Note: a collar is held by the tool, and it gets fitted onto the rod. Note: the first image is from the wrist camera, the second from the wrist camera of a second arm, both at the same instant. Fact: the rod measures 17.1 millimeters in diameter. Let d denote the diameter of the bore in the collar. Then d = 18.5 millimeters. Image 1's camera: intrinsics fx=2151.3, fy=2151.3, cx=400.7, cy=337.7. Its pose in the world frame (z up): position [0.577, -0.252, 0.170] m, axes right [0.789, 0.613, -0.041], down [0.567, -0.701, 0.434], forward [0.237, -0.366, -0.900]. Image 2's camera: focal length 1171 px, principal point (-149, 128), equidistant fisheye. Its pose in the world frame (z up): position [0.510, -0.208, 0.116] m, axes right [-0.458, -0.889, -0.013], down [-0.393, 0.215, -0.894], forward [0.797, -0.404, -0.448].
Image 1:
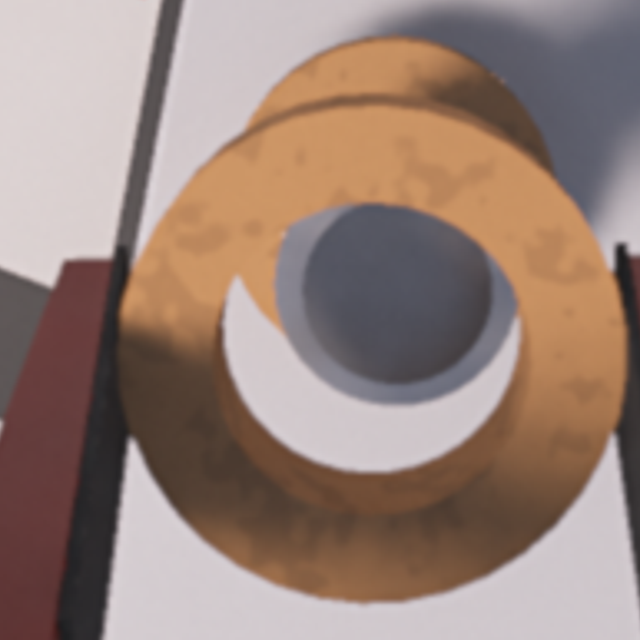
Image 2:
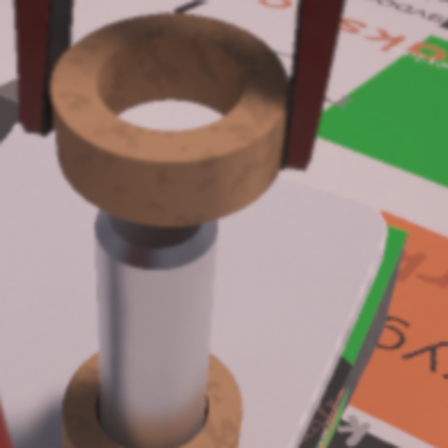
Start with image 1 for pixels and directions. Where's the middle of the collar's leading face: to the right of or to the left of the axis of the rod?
Left
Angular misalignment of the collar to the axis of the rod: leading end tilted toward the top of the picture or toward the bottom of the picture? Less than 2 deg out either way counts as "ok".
ok
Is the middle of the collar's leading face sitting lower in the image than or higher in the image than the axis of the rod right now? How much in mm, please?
0.3 mm lower
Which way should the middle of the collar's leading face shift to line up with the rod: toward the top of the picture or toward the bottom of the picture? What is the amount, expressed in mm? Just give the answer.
0.3 mm up
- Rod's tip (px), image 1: (397, 291)
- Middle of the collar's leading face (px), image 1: (372, 328)
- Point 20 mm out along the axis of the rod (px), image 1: (402, 347)
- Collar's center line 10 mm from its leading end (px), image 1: (372, 359)
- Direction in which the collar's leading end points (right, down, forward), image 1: [-0.01, -0.19, 0.98]
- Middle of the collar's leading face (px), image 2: (170, 146)
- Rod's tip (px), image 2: (156, 214)
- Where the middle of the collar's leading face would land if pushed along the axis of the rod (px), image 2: (169, 214)
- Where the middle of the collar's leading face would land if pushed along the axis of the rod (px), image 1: (371, 295)
